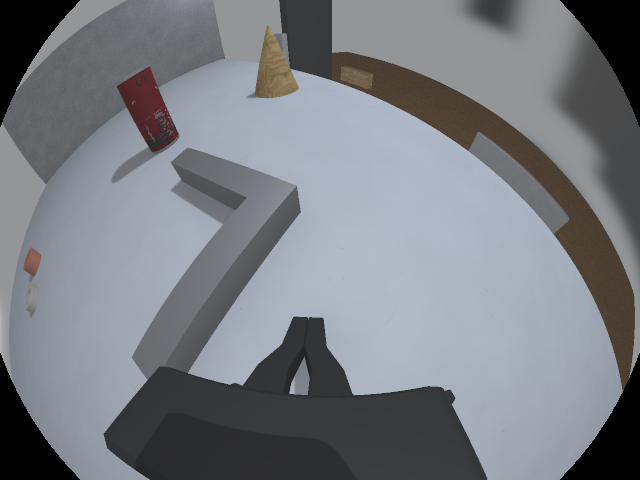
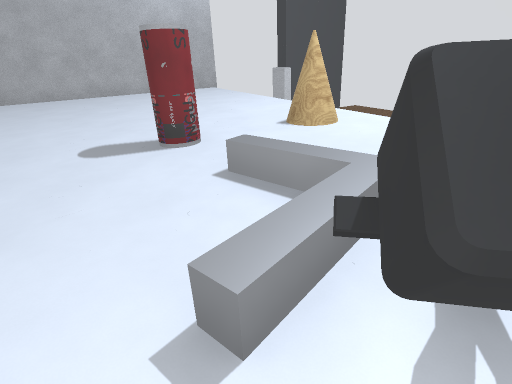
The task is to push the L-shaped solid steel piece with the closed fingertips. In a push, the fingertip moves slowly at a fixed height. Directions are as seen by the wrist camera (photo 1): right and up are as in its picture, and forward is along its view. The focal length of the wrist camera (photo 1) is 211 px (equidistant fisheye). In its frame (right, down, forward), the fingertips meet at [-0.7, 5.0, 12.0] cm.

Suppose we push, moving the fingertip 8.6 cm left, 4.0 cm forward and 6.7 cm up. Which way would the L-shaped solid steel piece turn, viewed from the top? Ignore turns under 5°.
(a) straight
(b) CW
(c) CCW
a

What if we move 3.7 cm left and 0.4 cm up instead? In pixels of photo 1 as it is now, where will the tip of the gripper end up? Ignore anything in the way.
[248, 315]

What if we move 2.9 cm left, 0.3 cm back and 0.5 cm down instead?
[261, 331]

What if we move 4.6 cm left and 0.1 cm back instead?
[234, 319]

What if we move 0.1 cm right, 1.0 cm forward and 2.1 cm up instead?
[310, 286]
